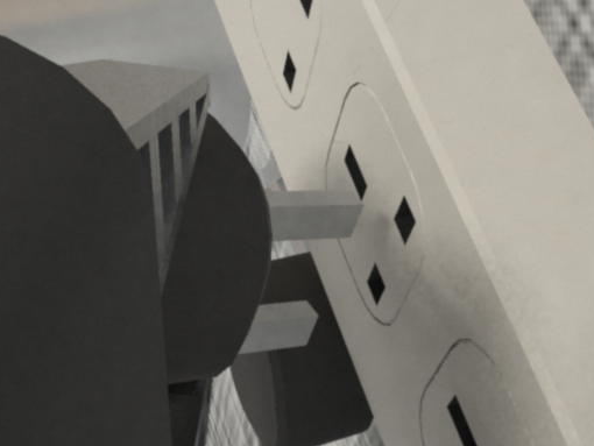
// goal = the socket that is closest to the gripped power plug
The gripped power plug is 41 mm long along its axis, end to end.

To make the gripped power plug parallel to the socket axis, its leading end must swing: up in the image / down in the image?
up
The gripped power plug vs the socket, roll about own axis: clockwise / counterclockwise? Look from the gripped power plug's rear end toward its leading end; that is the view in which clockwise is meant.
counterclockwise
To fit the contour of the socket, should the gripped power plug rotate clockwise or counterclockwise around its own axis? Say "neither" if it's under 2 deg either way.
clockwise
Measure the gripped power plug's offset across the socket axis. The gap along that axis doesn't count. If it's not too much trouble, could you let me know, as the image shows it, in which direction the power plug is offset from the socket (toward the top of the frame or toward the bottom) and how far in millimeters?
Toward the bottom of the frame, 2.2 mm
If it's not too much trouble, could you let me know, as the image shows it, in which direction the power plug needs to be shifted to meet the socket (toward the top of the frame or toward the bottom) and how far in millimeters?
Toward the top of the frame, 2.2 mm
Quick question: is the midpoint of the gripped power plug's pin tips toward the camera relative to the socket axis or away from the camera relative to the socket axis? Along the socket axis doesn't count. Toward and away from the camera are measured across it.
toward
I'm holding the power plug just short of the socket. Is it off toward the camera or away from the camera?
It's off toward the camera.
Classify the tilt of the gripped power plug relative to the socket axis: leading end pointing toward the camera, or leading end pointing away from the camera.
away
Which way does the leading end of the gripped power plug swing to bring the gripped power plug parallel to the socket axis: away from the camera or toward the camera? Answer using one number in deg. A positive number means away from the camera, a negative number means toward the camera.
-19
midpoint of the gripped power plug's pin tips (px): x=301, y=235
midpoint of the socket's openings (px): x=370, y=207
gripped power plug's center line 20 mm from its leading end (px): x=195, y=240
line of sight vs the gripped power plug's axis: 55 deg
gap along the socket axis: 13.5 mm
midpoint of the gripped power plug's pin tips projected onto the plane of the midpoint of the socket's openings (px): x=375, y=219
